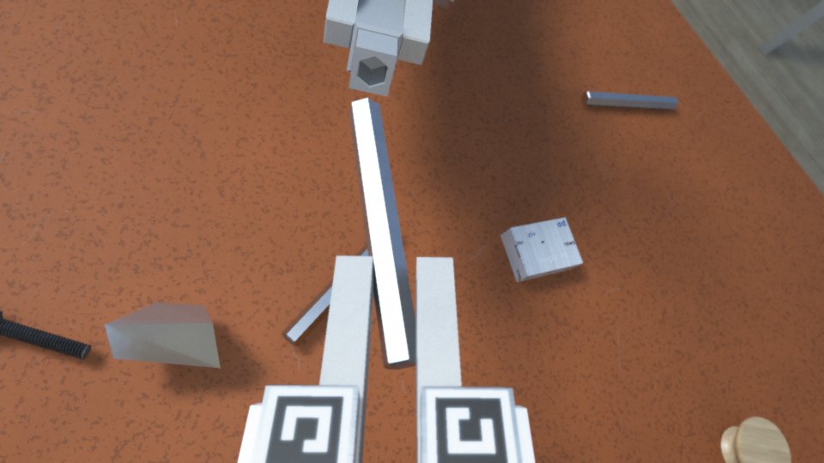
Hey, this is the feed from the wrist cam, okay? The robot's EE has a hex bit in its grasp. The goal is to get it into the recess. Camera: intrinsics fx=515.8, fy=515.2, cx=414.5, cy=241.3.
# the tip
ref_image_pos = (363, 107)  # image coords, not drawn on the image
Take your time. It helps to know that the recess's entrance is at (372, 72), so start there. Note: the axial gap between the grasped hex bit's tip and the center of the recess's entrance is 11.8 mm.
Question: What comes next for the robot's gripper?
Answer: Tilt the hex bit's rear end 11.6 degrees left and 19.6 degrees closer to the camera, pivoting on its tip. Move the hex bit 1.4 mm right and 4.8 mm closer to the camera. Then push it straight in.
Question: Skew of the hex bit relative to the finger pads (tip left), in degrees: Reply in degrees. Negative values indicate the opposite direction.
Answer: 9.6
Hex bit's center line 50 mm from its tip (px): (388, 269)
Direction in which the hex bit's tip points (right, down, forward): [-0.16, -0.90, 0.40]
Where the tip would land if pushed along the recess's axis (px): (366, 86)
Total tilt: 22.7 degrees
